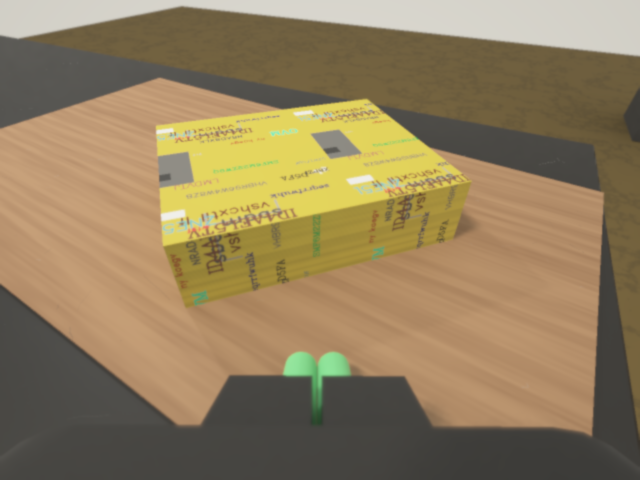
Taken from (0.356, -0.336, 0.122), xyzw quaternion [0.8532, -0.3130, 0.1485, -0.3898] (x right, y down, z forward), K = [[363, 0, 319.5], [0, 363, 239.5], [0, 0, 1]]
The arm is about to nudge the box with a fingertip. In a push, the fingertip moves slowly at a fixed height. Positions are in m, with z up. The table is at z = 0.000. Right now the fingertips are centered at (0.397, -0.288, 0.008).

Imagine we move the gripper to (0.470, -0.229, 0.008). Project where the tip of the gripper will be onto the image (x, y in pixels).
(350, 212)

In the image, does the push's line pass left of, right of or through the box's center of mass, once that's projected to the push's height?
Right of it

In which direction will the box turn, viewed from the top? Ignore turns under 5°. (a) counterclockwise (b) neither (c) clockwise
a
